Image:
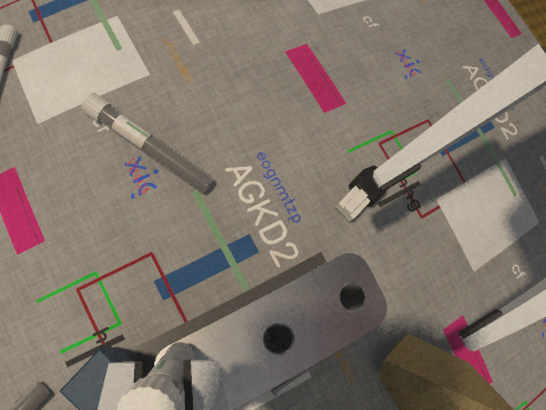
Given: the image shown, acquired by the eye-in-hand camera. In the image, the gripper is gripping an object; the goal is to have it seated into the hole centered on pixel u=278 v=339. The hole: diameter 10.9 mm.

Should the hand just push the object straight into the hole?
No. Tilt the object's rear end 6° right and 7° toward the top of the picture, pivoting on its tip. Move the object 37 mm right and 6 mm toward the top of the picture. Then guide it straight in.
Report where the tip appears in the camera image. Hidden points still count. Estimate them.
[180, 355]
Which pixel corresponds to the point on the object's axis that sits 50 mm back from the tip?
[164, 383]
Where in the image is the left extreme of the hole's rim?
[264, 339]
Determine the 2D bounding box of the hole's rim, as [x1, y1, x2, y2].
[264, 324, 292, 353]
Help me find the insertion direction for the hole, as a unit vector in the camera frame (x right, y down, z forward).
[-0.08, 0.21, 0.97]
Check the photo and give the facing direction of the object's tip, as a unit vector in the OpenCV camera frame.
[0.03, 0.09, 1.00]
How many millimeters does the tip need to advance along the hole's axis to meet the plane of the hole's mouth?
Can't tell exactly from nearly end-on: probably 0 to 13 mm. A side view would help.
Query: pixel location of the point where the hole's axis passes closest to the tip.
[283, 338]
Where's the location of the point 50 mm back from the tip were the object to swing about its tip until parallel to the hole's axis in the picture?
[187, 359]
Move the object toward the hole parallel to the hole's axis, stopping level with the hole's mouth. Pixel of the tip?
[180, 354]
